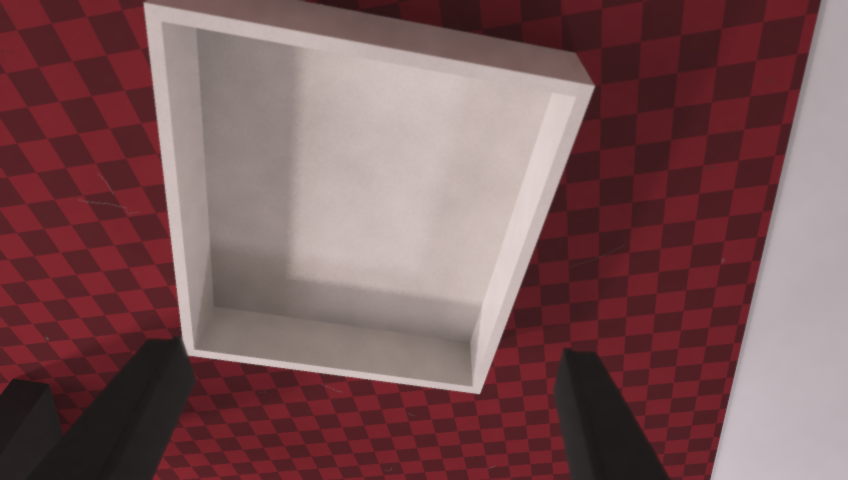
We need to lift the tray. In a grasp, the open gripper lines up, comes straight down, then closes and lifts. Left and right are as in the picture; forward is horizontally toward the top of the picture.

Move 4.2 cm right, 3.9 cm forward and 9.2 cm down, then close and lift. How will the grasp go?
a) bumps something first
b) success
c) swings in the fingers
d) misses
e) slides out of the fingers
a

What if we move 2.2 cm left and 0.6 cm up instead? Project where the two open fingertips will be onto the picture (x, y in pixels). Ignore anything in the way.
[64, 381] and [448, 393]

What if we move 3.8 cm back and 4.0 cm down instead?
[270, 340] and [516, 347]
